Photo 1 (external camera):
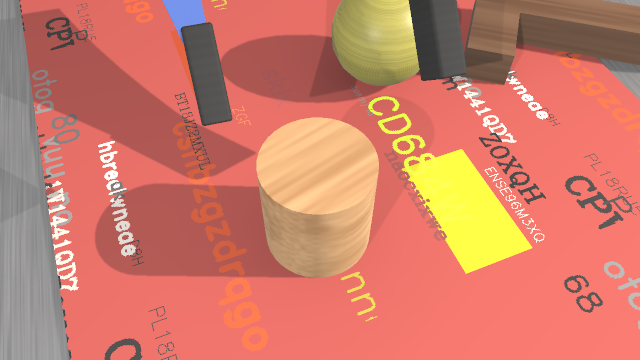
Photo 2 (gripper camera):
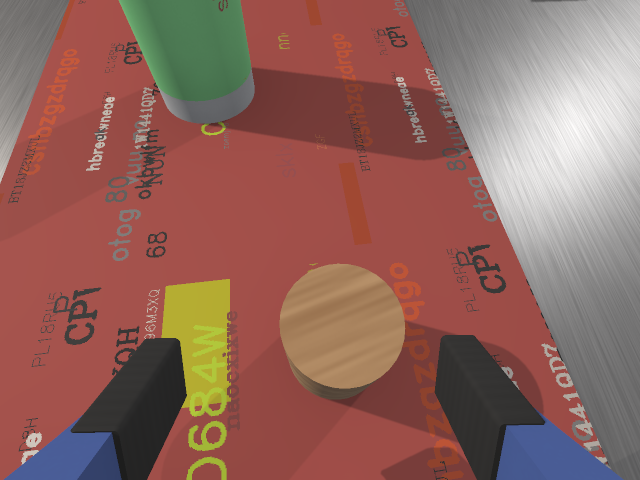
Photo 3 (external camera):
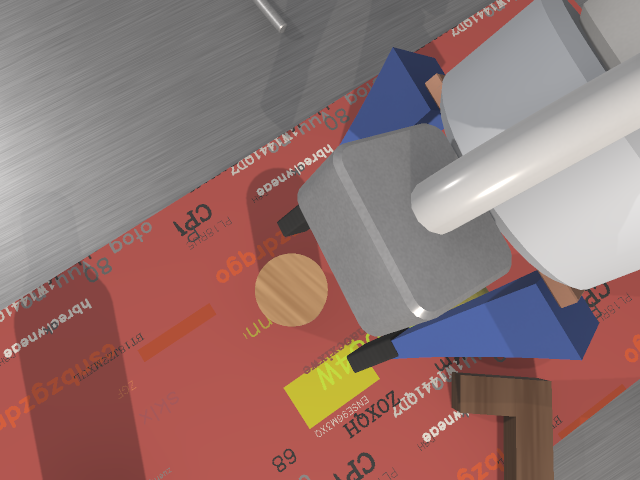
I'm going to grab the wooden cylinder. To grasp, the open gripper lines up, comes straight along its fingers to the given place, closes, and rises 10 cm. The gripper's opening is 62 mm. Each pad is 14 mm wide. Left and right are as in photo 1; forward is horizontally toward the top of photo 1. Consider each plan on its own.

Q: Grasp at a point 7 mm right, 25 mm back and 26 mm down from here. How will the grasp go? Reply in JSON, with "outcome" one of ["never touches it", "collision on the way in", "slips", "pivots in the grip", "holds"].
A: {"outcome": "holds"}

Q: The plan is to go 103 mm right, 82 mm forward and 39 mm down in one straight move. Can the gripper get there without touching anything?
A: No

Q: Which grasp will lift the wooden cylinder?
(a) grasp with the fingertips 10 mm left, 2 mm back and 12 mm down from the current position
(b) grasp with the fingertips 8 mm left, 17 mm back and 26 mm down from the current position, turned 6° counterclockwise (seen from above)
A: (b)

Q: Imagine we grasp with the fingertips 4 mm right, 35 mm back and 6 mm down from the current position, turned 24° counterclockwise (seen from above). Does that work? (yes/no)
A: no

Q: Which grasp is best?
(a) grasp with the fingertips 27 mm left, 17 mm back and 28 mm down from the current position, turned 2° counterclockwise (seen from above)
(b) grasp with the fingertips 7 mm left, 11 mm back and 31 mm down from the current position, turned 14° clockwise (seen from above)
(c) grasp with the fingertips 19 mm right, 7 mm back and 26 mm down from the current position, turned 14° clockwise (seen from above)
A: (b)
